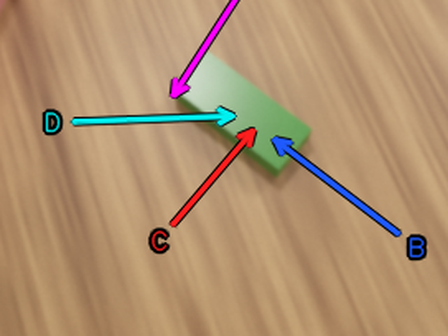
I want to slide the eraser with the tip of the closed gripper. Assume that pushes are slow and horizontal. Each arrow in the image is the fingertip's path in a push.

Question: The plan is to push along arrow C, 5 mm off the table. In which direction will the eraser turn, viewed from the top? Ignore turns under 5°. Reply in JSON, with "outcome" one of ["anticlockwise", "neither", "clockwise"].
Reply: {"outcome": "anticlockwise"}
